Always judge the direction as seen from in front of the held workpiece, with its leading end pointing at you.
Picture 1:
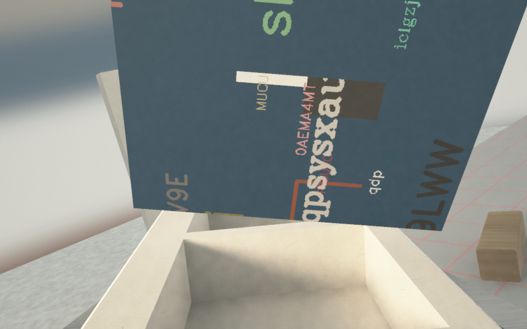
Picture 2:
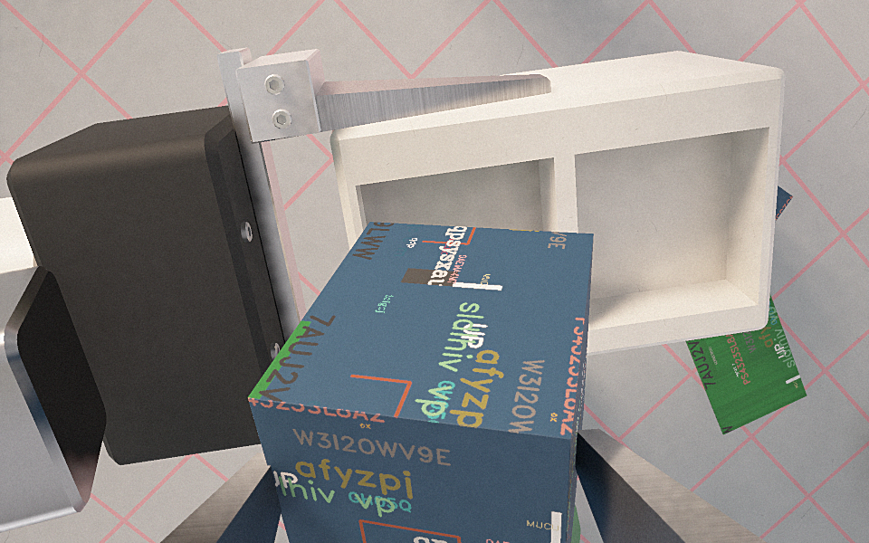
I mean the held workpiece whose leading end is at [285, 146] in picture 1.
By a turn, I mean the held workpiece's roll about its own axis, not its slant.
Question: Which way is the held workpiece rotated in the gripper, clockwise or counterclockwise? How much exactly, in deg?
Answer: Clockwise, 2 deg
